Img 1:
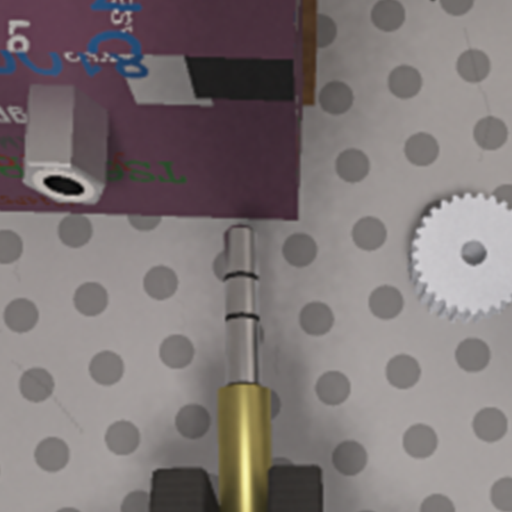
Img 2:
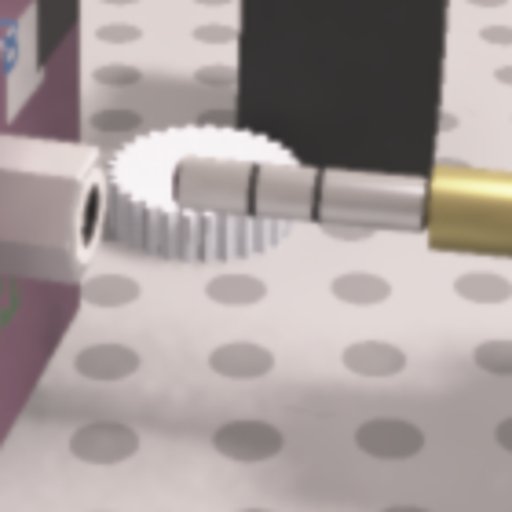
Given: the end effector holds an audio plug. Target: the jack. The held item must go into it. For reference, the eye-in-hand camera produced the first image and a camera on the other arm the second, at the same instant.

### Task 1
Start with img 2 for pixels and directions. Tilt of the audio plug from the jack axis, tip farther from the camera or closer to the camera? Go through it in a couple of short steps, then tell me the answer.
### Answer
If it were straight, the audio plug would be seen about 78° from end-on
It's seen about 81° from end-on
Its tail end leans 81 - 78 = 3° farther from the camera, so its tip points closer to the camera
Final answer: closer
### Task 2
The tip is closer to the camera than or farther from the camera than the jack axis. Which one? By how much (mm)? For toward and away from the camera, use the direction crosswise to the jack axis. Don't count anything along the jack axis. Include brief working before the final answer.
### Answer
Img 2: tip at x=174, y=181, jack at x=90, y=215
Img 1: tip at x=240, y=230, jack at x=64, y=185
Let g be the gap along the axis, d the offset away from img 2's camera, and s the offset downward in img 2
s ≈ -4.8 mm
In img 2 it looks 9.1 mm out along the axis: 0.97 g + 0.25 d = 9.1
In img 1 it looks 30.5 mm across the axis (right is positive): 0.99 d - 0.11 s = 30.5
Solving: g = 1.6 mm, d = 30.3 mm
Final answer: 30.3 mm farther
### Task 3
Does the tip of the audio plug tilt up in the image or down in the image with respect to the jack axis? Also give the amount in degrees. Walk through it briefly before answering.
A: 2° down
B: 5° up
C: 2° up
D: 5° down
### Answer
Tip at x=174, y=181
30 mm back along its center line: x=431, y=207
If it were straight, that would be at x=430, y=214
The difference has a component of 7.4 px up in the image
At about 8.81 px/mm, that's 7.4 / 8.81 = 0.8 mm
Its tail end leans asin(0.8 / 30) = 2° that way, so its tip points down in the image
Final answer: A
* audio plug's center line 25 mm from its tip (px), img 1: x=243, y=363
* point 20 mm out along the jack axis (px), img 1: x=58, y=303
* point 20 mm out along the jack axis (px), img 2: x=284, y=240
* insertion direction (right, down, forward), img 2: [-0.98, -0.10, 0.15]
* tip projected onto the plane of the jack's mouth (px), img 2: x=161, y=180
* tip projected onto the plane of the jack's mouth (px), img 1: x=240, y=222
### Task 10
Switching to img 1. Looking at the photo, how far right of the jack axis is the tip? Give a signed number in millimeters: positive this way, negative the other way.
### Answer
30.4
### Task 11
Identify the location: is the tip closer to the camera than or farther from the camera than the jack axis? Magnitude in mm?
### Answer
2.9 mm farther
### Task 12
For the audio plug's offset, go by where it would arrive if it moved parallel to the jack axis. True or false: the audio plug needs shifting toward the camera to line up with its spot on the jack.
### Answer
True
